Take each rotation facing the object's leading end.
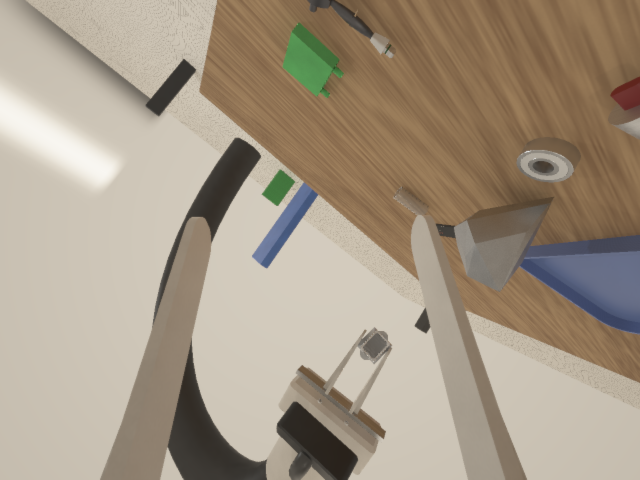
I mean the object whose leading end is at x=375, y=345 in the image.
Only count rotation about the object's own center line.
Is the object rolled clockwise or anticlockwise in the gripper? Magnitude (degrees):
12 degrees clockwise
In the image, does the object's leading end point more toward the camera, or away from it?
toward
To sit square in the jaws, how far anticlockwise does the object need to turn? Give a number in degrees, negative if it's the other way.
12
